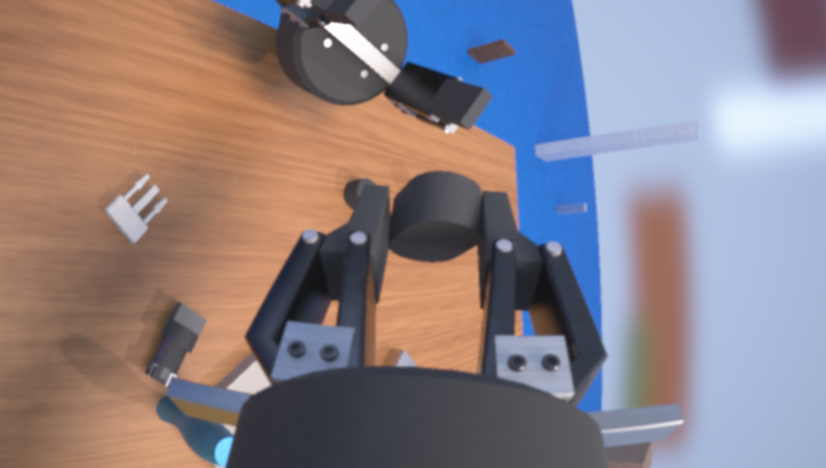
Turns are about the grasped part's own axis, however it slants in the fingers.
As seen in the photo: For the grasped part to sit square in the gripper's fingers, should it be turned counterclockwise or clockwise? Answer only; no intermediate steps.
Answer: Counterclockwise
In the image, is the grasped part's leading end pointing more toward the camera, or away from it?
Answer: Away
